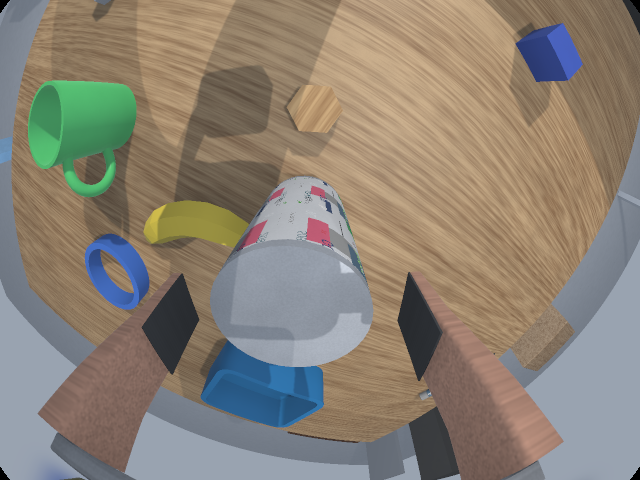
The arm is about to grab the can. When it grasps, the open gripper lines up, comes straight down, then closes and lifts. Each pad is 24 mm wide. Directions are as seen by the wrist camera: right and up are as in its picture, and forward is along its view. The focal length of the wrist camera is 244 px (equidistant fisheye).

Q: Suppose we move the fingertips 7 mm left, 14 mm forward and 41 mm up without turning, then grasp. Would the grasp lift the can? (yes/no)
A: no
